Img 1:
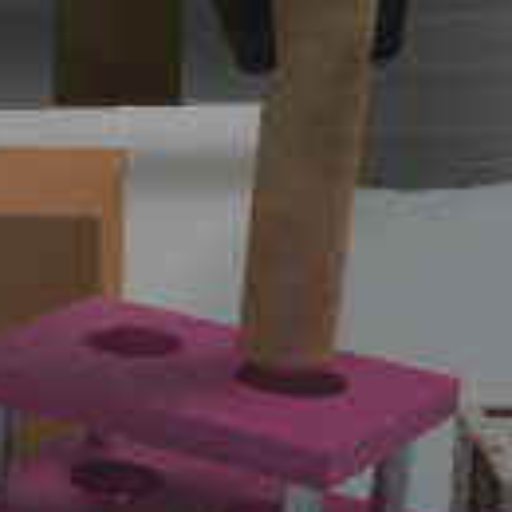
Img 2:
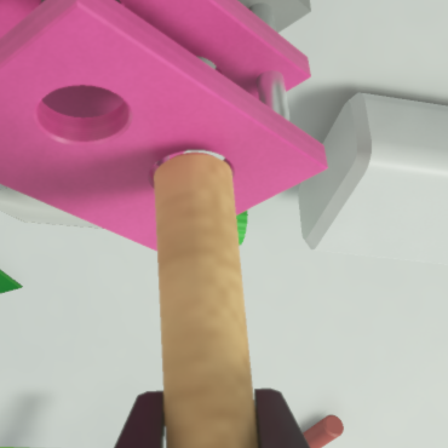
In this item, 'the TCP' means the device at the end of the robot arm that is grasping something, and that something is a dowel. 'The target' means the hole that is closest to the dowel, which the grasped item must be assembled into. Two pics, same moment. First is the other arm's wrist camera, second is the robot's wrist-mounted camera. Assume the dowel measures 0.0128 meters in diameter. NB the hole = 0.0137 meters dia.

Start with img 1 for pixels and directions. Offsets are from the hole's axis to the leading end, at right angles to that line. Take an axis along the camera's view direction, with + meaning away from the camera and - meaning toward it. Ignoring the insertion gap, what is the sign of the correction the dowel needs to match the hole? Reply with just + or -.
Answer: -
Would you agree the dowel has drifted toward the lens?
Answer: No
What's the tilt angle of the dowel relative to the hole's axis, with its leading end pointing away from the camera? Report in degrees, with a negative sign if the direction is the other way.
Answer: 0
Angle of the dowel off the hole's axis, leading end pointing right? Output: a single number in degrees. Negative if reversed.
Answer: 1
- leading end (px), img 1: (284, 361)
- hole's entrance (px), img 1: (292, 379)
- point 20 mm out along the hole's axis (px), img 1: (312, 228)
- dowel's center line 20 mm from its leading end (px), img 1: (300, 211)
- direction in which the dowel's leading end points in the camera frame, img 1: [-0.03, 0.91, 0.41]
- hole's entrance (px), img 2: (191, 175)
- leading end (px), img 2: (192, 169)
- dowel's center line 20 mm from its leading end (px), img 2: (200, 278)
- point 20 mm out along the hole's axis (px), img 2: (201, 281)
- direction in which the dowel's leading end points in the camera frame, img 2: [-0.07, -0.88, 0.47]
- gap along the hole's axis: 1.3 mm
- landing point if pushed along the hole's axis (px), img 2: (191, 163)
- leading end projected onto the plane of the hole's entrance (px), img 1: (282, 370)
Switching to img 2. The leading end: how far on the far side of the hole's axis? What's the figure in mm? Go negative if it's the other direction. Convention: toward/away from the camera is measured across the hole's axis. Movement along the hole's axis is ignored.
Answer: -3.6
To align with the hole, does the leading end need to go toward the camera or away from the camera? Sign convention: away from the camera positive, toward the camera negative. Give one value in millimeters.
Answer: 3.6
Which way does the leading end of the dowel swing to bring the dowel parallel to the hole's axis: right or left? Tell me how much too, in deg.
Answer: left, 1 degree
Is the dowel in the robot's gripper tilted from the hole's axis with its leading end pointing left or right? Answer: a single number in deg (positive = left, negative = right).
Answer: -1
